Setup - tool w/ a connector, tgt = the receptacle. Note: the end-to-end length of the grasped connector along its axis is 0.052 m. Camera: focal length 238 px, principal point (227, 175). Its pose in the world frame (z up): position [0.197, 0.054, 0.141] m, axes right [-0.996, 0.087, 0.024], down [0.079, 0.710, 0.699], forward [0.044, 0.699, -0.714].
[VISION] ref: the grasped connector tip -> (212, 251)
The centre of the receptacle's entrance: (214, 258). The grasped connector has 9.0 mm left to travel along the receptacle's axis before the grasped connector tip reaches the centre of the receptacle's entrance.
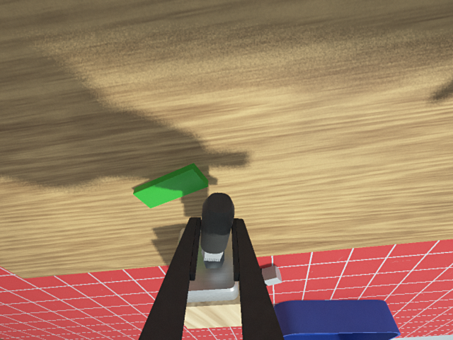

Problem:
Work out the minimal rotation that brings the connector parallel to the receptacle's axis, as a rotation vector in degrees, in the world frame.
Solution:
[5, 0, 11]

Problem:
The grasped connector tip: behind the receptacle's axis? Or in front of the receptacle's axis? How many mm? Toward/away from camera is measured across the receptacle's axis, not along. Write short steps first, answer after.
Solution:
Tip at (212, 251), receptacle at (214, 258)
Gap along the axis ≈ 9.0 mm
Pushed straight in, it lands at (214, 258)
Its miss has a component of 0.1 px away from the viewer
Scale that way ≈ 1.5 px/mm
Offset = 0.1 / 1.5 = 0.1 mm
Final answer: behind, 0.1 mm

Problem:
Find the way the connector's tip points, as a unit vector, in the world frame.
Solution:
[0.20, 0.98, -0.09]

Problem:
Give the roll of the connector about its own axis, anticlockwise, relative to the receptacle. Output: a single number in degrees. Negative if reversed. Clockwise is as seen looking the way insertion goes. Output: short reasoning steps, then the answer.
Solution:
Across its tip, its midline runs from (201, 250) to (222, 251)
Matched to the receptacle, that would run from (201, 251) to (222, 251)
So it's rolled about 2° clockwise
Final answer: -2

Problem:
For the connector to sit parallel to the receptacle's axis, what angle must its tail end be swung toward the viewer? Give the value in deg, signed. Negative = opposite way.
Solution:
-8

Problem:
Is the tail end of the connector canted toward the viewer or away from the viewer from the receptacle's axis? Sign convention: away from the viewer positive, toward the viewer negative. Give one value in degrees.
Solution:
-8

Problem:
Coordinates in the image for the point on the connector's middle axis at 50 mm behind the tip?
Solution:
(219, 204)

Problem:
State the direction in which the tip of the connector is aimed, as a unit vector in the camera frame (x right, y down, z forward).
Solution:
[-0.11, 0.65, 0.75]

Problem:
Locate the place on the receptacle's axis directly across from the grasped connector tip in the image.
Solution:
(212, 251)
